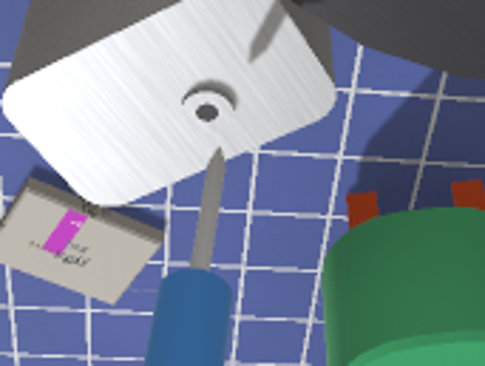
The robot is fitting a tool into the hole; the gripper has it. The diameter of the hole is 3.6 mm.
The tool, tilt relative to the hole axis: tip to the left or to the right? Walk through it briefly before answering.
Tip at [219, 147]
30 mm back along its center line: [196, 292]
If it were straight, that would be at [214, 293]
The difference has a component of 18.0 px to the left
At about 7.52 px/mm, that's 18.0 / 7.52 = 2.4 mm
Its rear end leans asin(2.4 / 30) = 5° that way, so its tip points to the right
Answer: Right
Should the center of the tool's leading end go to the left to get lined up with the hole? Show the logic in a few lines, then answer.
Tip at [219, 147], hole at [207, 112]
Gap along the axis ≈ 9.3 mm
Pushed straight in, it lands at [221, 110]
Its miss has a component of 13.6 px to the right
Scale that way ≈ 6.23 px/mm
Offset = 13.6 / 6.23 = 2.2 mm
Answer: Yes
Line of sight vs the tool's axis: 41°
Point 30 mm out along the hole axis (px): [200, 246]
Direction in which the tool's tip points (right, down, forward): [0.02, -0.66, 0.75]
